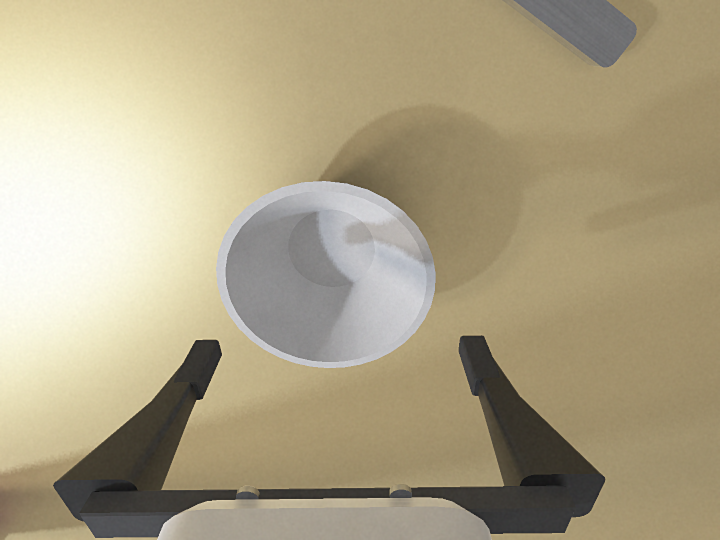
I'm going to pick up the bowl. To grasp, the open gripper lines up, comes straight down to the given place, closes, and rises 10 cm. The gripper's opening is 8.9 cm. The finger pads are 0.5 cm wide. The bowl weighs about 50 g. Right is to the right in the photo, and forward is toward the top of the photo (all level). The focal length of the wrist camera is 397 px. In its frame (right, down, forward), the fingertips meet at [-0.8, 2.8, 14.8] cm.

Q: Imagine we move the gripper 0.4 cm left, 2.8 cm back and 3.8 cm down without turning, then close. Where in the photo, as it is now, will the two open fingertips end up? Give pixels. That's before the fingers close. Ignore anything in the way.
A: [245, 339] and [426, 336]

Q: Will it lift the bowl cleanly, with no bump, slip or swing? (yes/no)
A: no

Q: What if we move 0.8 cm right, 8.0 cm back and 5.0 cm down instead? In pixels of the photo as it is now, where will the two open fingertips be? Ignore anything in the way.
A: [284, 394] and [437, 392]
